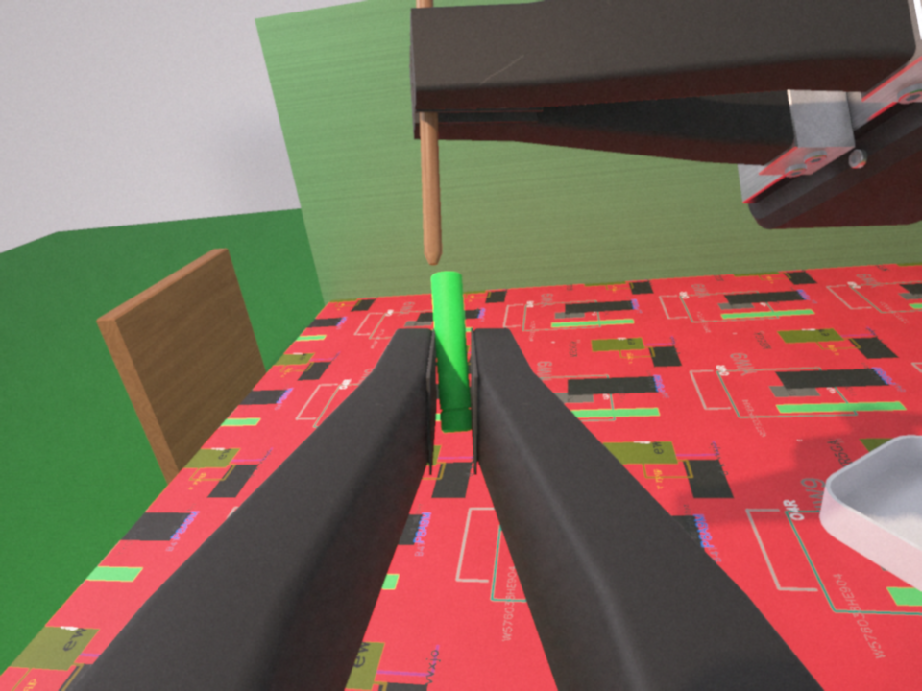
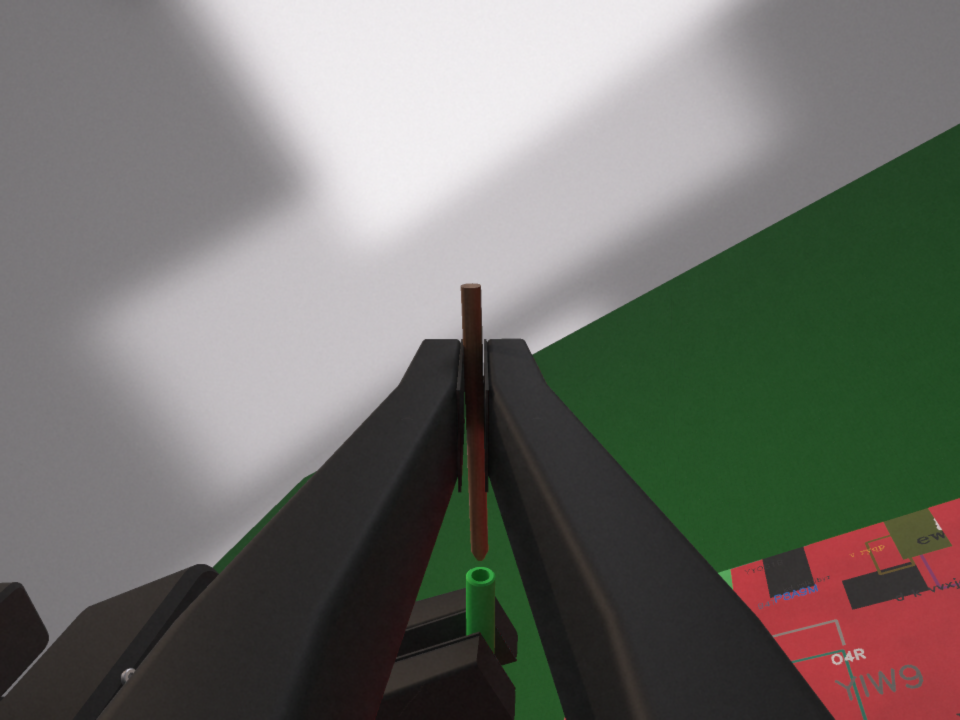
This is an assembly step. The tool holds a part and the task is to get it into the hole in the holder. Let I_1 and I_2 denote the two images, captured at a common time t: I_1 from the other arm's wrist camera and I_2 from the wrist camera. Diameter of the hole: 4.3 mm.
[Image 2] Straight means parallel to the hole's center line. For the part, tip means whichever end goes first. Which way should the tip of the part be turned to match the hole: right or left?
Left
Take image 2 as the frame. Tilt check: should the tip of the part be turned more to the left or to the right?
left
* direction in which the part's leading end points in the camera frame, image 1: [0.04, 0.99, -0.11]
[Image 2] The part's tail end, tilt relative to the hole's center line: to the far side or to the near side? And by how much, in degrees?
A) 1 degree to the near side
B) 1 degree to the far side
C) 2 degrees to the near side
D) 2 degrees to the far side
C
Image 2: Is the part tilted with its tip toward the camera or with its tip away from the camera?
It's tilted 2° with its tip away from the camera.
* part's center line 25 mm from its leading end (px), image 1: (430, 155)
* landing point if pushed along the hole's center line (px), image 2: (480, 567)
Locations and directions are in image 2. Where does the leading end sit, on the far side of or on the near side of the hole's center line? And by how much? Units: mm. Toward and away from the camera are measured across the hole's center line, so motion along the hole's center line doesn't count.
far side, 2.7 mm
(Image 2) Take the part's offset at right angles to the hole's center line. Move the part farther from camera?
No
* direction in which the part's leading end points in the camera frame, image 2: [0.03, 0.94, 0.35]
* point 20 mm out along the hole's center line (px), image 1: (440, 188)
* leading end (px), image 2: (479, 558)
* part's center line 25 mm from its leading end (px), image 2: (476, 464)
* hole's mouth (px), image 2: (480, 575)
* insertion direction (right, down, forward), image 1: [0.07, 0.99, -0.13]
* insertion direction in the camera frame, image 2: [0.00, 0.95, 0.32]
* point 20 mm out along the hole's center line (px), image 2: (480, 499)
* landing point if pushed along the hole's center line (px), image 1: (434, 275)
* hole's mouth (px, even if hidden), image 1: (446, 275)
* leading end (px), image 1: (433, 264)
